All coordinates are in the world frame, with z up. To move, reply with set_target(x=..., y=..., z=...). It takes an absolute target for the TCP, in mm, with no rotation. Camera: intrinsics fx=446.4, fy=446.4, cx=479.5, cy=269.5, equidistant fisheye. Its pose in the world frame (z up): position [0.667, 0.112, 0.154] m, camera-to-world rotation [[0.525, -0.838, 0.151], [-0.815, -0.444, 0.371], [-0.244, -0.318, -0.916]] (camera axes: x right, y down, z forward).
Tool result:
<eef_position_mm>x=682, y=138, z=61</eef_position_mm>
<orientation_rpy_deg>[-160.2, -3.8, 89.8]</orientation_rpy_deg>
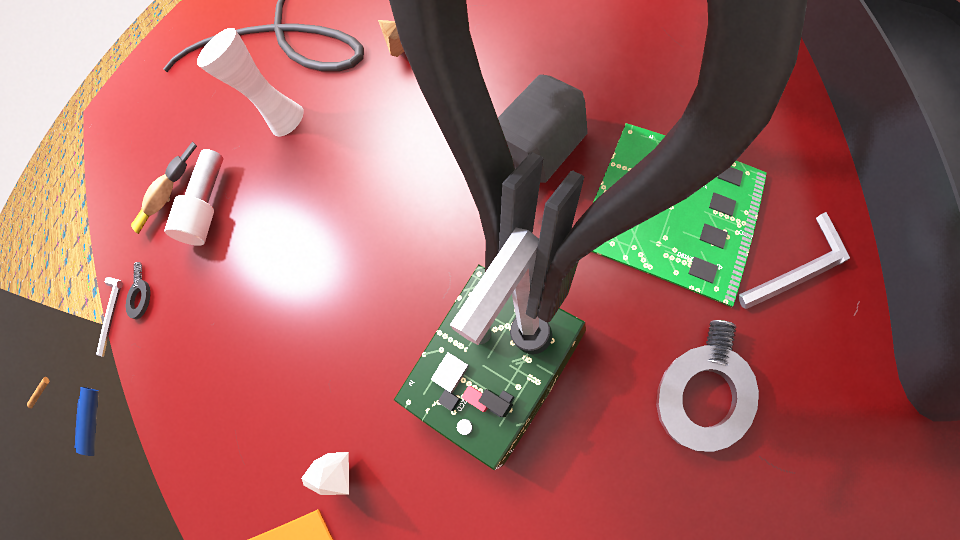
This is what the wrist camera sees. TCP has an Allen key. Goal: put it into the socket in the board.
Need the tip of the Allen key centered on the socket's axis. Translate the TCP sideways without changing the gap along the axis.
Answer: set_target(x=682, y=140, z=61)

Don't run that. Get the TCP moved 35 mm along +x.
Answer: set_target(x=717, y=138, z=61)

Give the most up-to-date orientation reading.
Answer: [-160.2, -3.8, 89.8]
